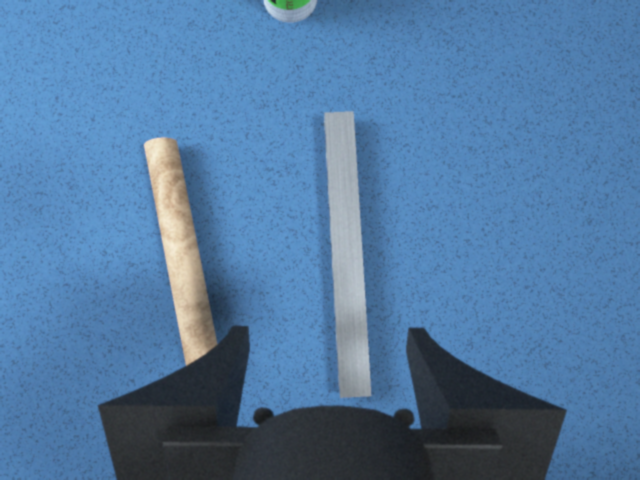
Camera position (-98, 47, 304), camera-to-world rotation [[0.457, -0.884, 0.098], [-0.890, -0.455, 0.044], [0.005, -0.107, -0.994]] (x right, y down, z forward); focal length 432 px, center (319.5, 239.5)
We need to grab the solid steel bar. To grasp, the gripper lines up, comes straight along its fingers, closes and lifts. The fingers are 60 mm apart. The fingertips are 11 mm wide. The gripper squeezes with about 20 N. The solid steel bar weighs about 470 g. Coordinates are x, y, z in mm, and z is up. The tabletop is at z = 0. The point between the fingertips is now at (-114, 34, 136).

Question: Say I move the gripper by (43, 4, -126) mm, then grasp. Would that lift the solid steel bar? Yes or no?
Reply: Yes
